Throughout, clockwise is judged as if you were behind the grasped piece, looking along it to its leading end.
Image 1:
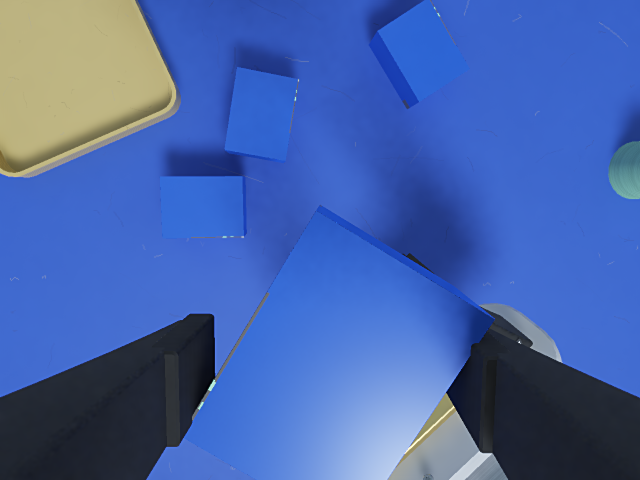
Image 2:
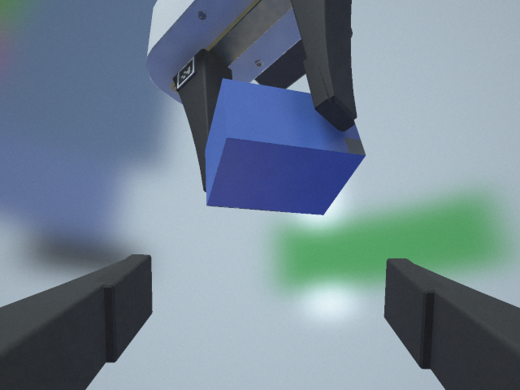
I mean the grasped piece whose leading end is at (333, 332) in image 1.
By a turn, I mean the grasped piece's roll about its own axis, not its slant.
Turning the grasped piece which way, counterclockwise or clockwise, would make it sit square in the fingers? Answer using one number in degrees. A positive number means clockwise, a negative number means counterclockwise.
-31
